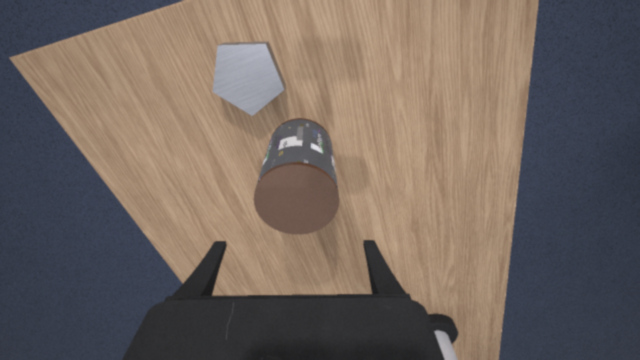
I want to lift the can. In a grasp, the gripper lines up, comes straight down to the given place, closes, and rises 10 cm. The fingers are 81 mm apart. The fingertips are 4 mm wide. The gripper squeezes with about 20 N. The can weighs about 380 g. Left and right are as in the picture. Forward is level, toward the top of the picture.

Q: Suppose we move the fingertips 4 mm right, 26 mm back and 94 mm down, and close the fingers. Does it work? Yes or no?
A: No

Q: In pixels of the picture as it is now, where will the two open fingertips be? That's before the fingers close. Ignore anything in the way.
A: (261, 191) and (350, 191)

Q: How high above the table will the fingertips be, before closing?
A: 94 mm

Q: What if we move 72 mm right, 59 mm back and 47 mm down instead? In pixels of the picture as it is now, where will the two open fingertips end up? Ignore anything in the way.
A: (338, 254) and (434, 253)

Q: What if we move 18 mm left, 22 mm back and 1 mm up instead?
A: (202, 270) and (331, 269)

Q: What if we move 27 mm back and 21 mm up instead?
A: (225, 303) and (365, 301)

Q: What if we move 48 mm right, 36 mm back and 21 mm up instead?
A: (309, 311) and (443, 309)

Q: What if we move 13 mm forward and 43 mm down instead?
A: (239, 185) and (355, 185)

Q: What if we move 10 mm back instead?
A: (229, 254) and (362, 253)

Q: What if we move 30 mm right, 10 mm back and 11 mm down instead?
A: (280, 242) and (405, 241)

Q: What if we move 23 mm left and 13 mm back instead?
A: (192, 259) and (325, 258)
